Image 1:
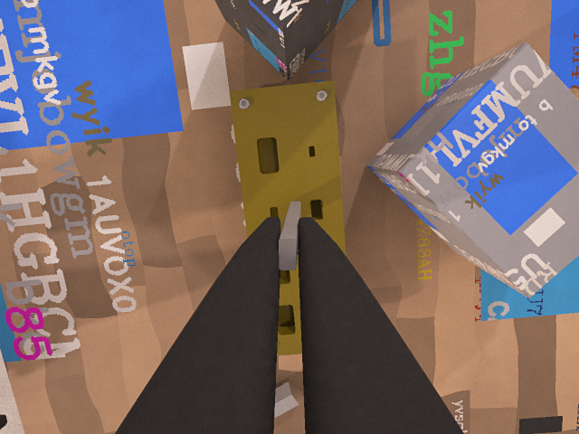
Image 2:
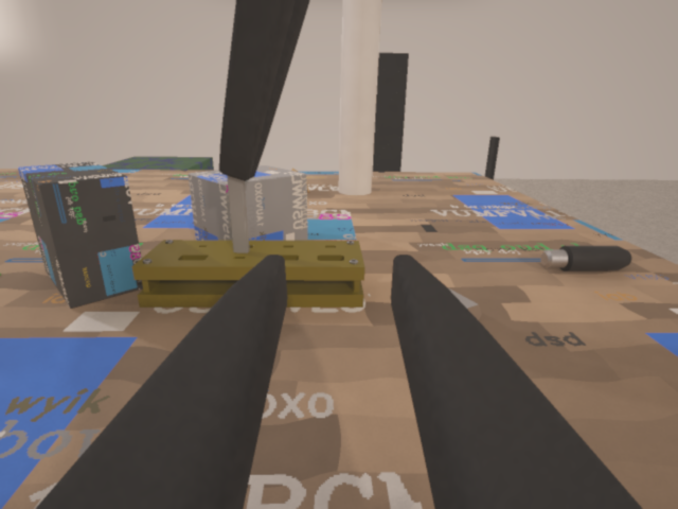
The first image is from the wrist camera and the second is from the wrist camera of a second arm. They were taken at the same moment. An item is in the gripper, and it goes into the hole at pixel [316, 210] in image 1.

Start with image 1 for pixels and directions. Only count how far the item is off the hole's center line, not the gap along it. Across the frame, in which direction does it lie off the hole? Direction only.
left

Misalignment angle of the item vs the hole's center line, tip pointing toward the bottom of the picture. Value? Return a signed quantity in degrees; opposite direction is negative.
-1

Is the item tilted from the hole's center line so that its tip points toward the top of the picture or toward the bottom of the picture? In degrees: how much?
Up, 1°
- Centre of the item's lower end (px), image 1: (295, 210)
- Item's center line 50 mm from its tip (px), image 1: (289, 242)
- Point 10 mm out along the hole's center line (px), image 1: (318, 214)
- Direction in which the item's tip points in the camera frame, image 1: [0.05, -0.20, 0.98]
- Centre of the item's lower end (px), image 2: (241, 251)
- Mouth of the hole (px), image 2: (245, 246)
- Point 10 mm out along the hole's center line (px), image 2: (244, 229)
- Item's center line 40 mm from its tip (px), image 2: (236, 180)
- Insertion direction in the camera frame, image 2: [-0.01, 0.93, 0.35]
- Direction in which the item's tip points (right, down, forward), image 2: [-0.02, 0.92, 0.39]
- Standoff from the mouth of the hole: 0.3 mm
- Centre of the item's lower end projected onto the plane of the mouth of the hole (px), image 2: (241, 251)
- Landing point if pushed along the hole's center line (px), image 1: (295, 210)

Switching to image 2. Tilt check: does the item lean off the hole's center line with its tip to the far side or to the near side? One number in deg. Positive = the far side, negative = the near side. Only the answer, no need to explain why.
+2

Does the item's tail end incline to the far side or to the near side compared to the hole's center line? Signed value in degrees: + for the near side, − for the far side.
+2
